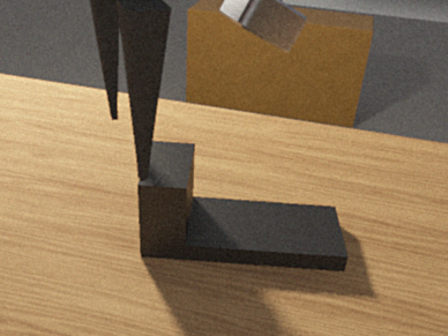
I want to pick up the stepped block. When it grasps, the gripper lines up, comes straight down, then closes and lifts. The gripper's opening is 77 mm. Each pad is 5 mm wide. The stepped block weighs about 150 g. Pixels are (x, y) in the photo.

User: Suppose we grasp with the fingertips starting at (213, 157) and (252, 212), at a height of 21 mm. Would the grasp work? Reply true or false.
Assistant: false
